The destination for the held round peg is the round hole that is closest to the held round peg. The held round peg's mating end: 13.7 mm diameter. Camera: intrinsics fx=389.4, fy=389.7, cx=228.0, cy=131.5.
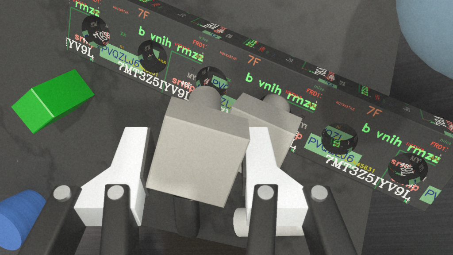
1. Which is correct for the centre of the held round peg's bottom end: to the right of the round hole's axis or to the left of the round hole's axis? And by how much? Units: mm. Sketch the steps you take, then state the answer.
Tip at (205, 99), round hole at (211, 83)
Gap along the axis ≈ 21.7 mm
Pushed straight in, it lands at (222, 83)
Its miss has a component of 10.9 px right
Scale that way ≈ 2.0 px/mm
Offset = 10.9 / 2.0 = 5.4 mm
Answer: Right, 5.4 mm

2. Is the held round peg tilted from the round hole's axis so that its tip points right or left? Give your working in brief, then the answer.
Tip at (205, 99)
50 mm back along its center line: (196, 159)
If it were straight, that would be at (146, 155)
The difference has a component of 47.2 px right
At about 2.96 px/mm, that's 47.2 / 2.96 = 15.9 mm
Its rear end leans asin(15.9 / 50) = 19° that way, so its tip points left
Answer: Left
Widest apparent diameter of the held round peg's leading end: 23 px
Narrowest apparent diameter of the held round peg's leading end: 21 px
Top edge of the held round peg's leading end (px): (205, 88)
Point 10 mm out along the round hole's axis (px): (203, 90)
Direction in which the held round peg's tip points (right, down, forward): [0.00, -0.44, 0.90]
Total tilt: 19°
